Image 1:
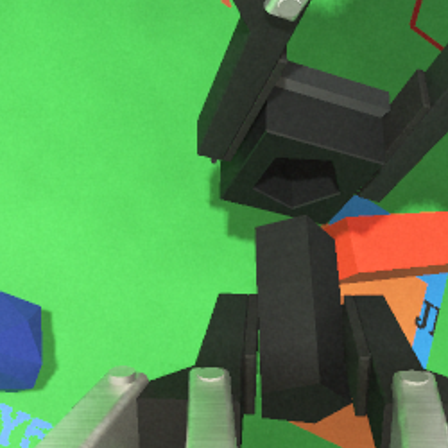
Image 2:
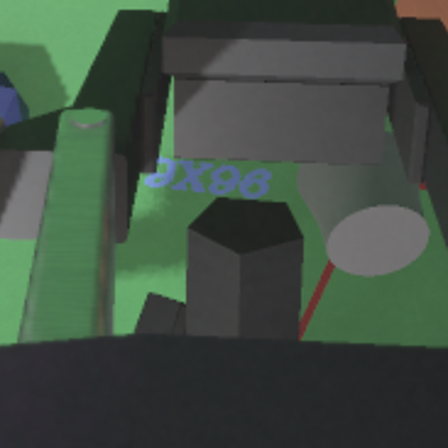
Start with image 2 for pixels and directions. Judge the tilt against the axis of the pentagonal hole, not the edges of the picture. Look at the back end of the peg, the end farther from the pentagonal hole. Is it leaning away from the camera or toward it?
Toward it
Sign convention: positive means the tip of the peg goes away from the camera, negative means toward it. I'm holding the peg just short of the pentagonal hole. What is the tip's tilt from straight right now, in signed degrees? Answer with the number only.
6
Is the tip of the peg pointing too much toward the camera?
No
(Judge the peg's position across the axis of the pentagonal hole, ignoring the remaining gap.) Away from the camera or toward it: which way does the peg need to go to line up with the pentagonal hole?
away
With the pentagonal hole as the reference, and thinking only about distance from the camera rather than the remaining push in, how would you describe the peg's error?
Closer to the camera than the target
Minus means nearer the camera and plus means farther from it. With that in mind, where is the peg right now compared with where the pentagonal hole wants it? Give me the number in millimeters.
-3.5 mm
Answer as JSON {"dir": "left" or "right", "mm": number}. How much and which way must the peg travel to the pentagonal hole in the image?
{"dir": "right", "mm": 3.7}
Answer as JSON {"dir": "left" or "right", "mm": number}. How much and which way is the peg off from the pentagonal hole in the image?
{"dir": "left", "mm": 3.7}
